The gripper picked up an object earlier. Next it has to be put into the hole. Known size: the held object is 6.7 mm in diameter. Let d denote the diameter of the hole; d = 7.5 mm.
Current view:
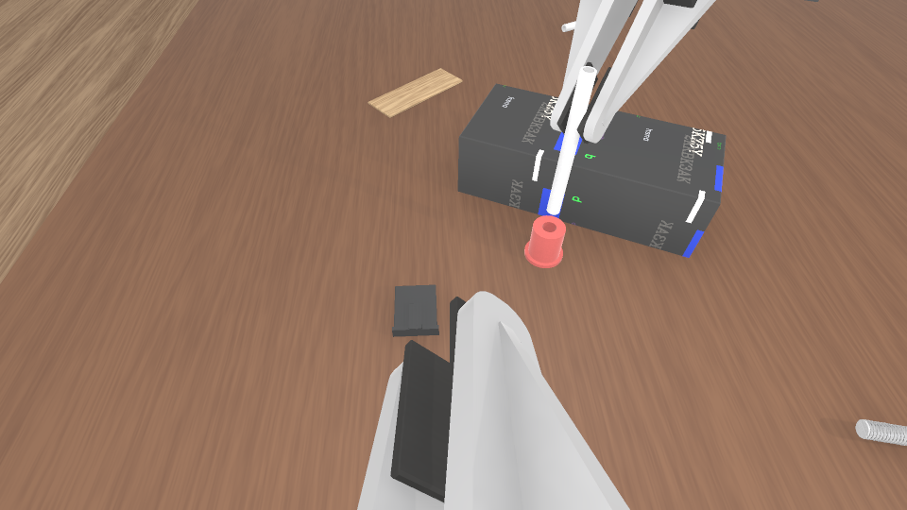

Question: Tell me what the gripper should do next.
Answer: It's lined up and straight, so push it straight in.

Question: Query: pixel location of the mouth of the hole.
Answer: (549, 227)

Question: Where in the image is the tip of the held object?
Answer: (553, 210)

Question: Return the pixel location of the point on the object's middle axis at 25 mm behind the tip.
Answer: (563, 171)

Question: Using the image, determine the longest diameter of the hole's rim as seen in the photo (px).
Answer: 14

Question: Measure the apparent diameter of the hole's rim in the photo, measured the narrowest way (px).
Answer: 10

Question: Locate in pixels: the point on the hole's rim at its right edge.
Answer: (556, 228)

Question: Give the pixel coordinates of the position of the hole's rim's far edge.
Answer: (550, 222)

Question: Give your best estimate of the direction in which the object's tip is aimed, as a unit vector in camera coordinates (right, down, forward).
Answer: [-0.03, 0.67, 0.74]

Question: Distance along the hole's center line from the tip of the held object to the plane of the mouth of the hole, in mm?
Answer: 12.4 mm

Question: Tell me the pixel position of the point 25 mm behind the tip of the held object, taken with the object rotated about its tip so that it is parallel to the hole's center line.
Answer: (562, 171)

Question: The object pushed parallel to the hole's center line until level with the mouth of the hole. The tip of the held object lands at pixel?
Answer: (549, 227)

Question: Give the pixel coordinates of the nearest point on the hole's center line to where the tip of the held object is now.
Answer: (553, 210)

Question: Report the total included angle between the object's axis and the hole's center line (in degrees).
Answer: 2
